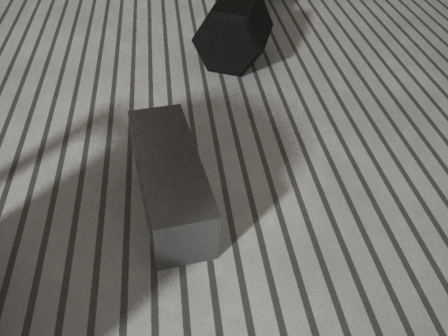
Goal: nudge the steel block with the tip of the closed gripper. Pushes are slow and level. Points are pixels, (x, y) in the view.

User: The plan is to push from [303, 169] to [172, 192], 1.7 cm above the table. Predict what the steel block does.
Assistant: It slides, and turns clockwise by about 30° (seen from above).
